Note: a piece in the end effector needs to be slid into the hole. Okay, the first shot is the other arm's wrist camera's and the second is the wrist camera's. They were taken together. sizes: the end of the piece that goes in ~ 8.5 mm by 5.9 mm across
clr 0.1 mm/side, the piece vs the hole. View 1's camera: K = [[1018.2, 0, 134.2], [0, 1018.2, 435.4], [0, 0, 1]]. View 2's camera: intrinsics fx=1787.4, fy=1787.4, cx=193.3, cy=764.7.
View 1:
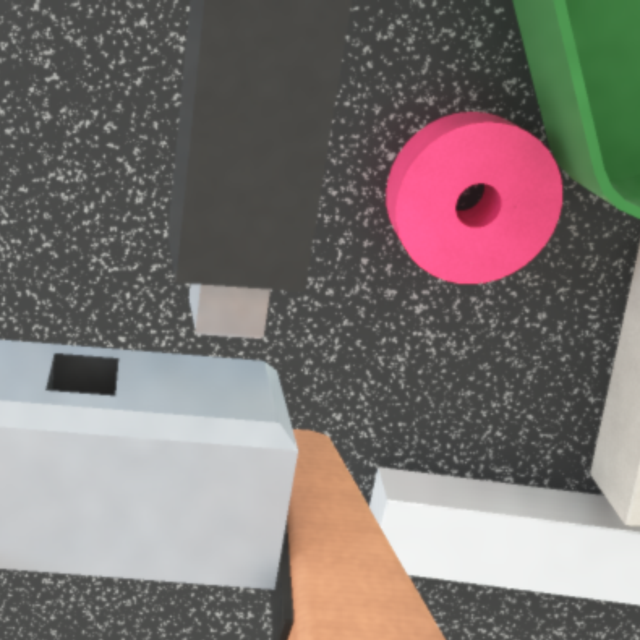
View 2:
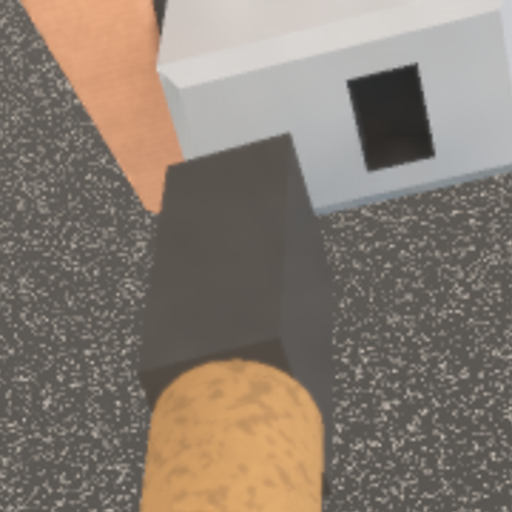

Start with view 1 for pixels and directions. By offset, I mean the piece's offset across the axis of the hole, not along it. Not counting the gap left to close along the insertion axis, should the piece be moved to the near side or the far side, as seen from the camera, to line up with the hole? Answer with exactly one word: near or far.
near

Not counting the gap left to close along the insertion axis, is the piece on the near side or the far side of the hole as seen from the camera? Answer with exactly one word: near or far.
far

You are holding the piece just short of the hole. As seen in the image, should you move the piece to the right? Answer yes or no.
No

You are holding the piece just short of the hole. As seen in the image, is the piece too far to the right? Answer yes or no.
Yes
